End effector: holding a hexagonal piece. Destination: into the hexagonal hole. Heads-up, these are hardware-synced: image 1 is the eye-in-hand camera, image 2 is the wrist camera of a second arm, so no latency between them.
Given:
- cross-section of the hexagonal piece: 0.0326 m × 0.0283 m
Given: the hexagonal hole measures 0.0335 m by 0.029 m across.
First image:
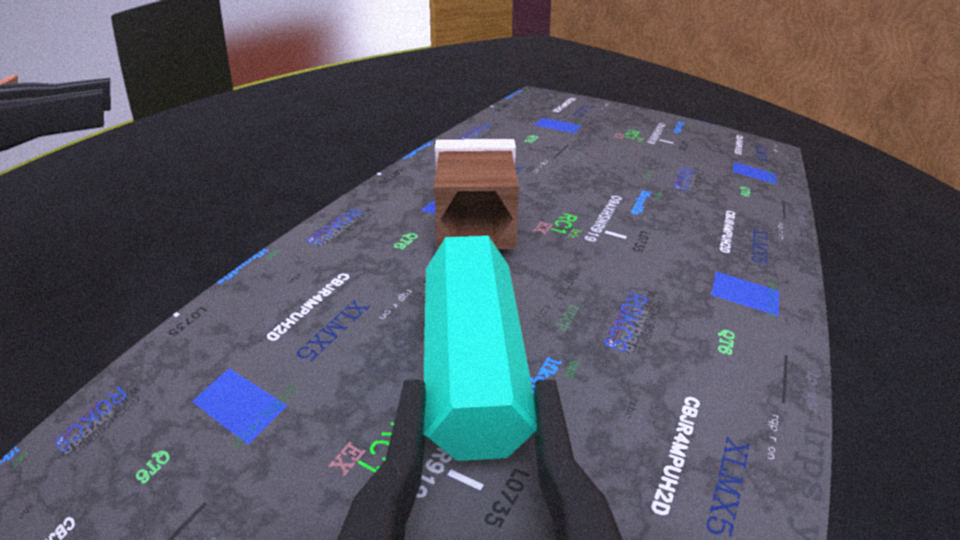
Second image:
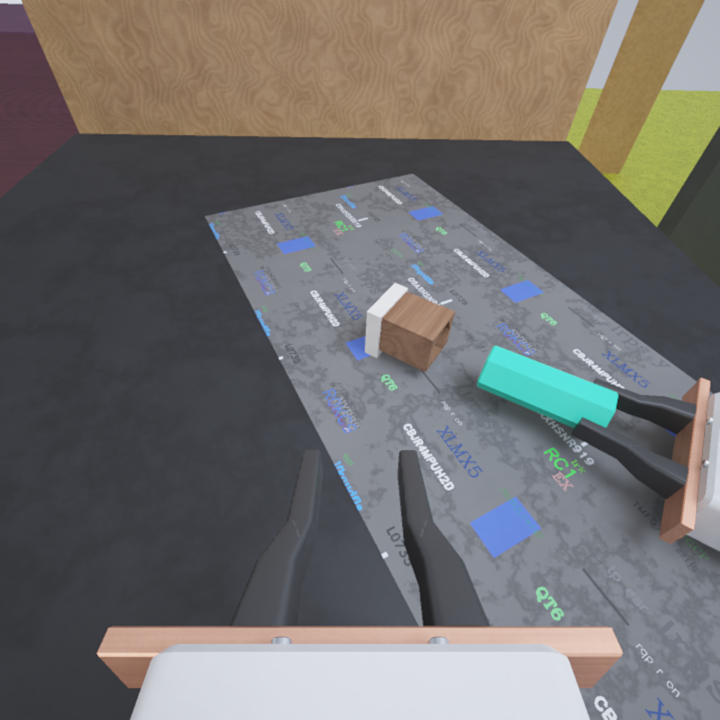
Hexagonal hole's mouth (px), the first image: [476, 219]
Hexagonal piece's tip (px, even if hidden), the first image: [467, 265]
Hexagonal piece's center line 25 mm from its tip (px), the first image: [470, 305]
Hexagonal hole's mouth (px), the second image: [440, 341]
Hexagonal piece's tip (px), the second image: [484, 366]
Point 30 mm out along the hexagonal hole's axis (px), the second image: [478, 358]
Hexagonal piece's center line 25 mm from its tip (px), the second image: [520, 380]
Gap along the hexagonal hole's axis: 36.3 mm
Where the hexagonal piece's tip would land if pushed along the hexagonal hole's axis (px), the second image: [438, 345]
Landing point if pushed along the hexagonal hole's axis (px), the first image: [467, 218]

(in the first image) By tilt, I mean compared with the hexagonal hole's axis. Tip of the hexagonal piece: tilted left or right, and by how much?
Left by 2.9°

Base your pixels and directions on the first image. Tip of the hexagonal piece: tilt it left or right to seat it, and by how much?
Right by 2.9°
